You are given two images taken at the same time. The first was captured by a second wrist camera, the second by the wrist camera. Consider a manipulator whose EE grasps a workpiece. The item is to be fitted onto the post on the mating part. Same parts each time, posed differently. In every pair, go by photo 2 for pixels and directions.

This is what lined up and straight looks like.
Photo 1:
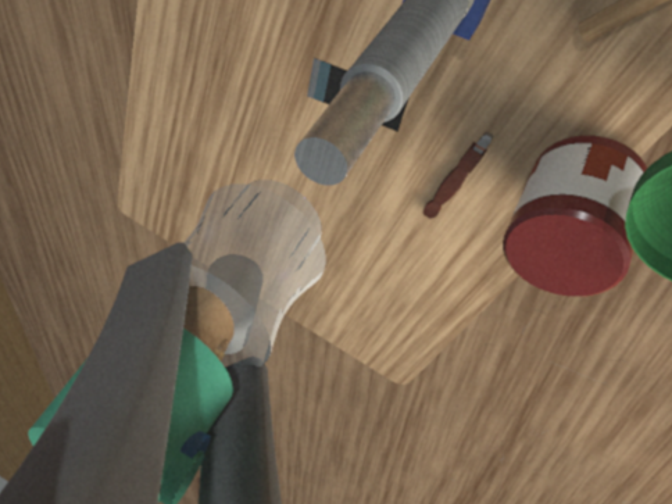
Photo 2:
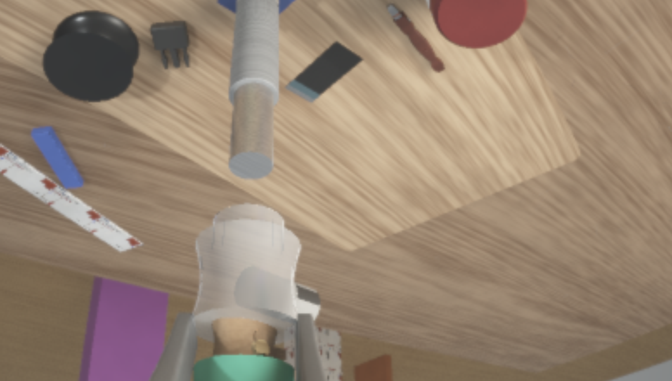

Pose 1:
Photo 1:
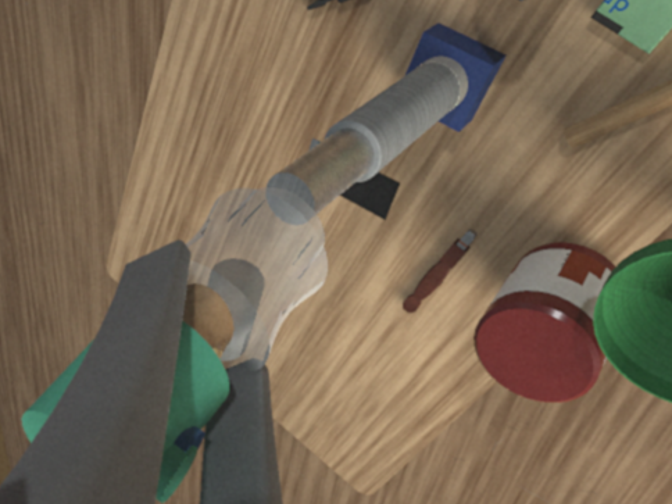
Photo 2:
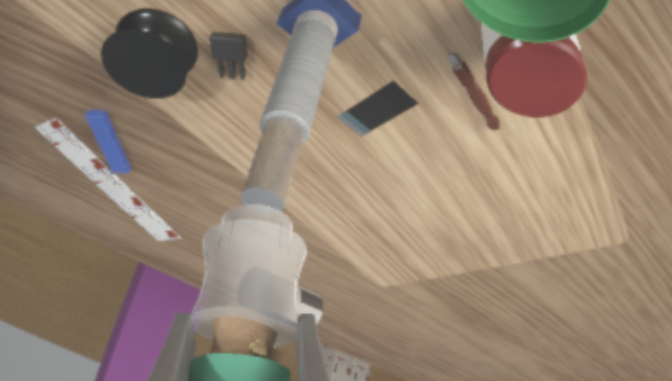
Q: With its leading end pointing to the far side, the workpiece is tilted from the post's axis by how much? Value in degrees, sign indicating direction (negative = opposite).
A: 1

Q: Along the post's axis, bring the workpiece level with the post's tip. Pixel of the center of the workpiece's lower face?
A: [267, 191]

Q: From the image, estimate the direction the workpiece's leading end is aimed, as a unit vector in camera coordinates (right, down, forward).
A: [0.09, -0.90, 0.44]

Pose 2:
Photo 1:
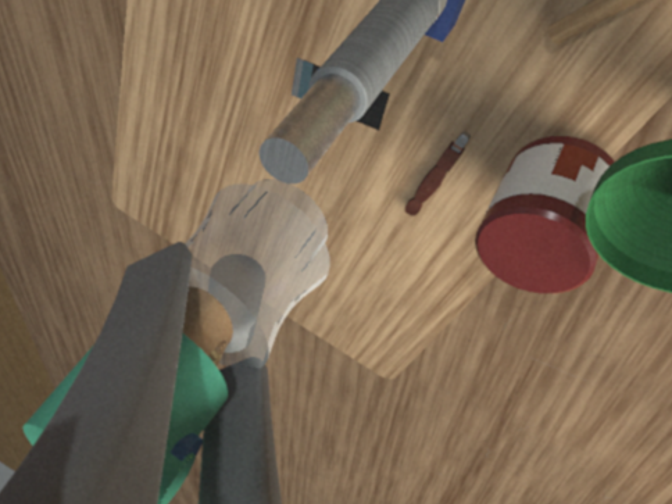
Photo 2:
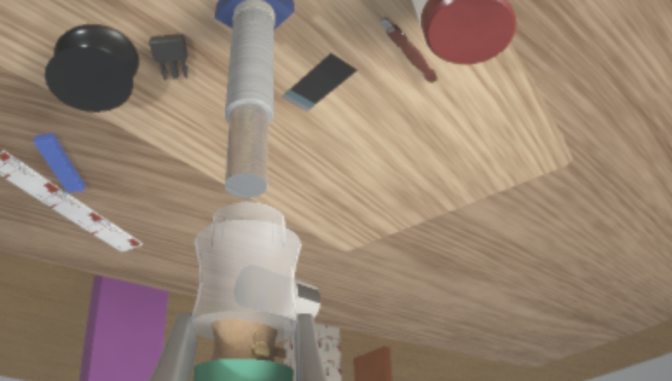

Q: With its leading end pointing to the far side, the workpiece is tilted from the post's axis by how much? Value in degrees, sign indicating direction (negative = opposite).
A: -3

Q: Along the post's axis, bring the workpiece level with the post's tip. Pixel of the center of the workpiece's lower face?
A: [250, 162]

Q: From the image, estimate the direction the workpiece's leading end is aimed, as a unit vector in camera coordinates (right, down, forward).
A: [0.02, -0.93, 0.38]

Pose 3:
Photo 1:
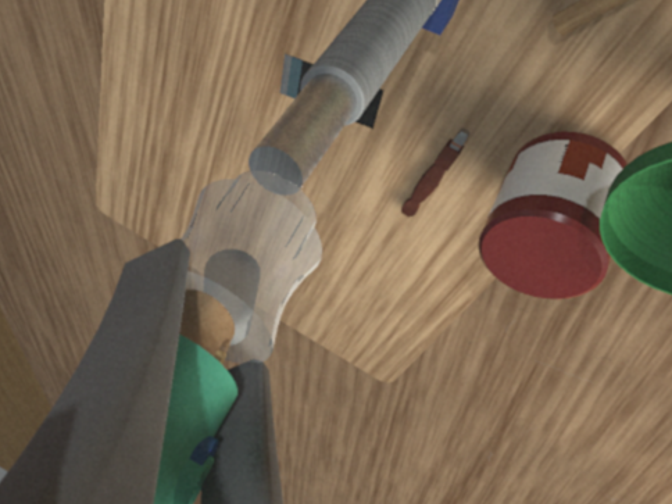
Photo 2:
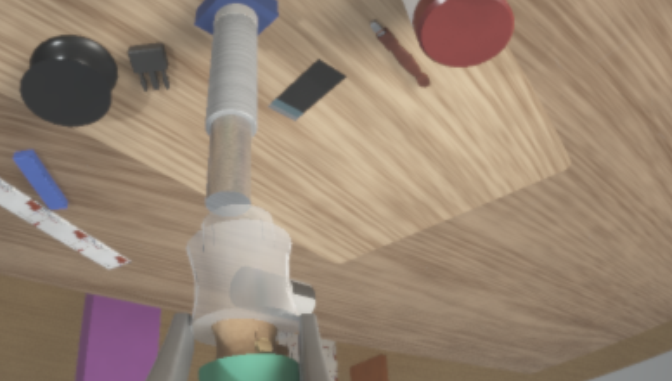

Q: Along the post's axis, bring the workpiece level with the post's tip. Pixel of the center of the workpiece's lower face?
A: [237, 198]

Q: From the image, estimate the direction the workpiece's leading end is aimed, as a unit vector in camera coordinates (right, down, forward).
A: [-0.09, -0.90, 0.43]

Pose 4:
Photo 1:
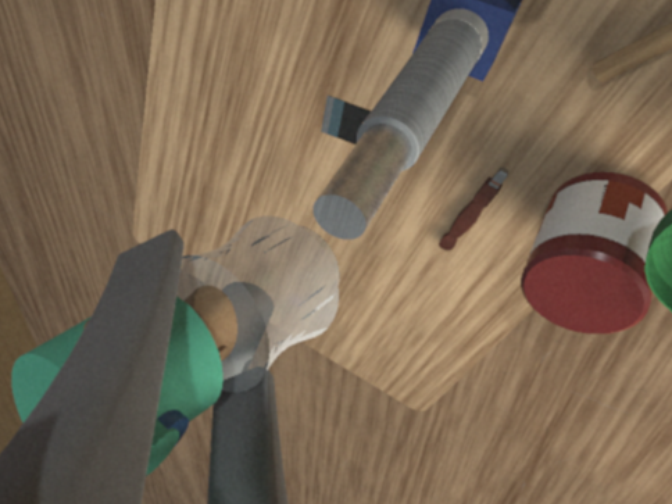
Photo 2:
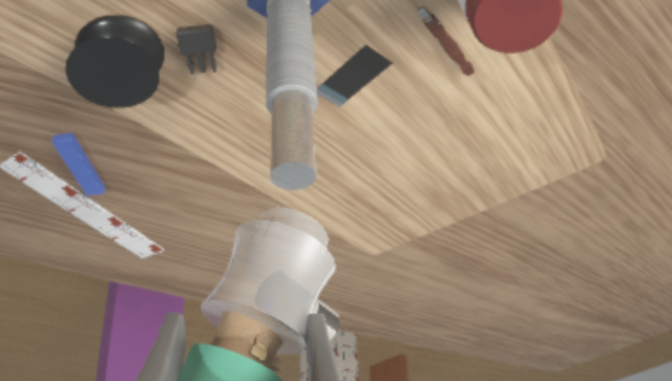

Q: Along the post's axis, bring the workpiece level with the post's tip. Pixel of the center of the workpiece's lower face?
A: [293, 180]

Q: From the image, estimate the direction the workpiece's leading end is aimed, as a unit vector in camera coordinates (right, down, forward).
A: [0.36, -0.84, 0.40]
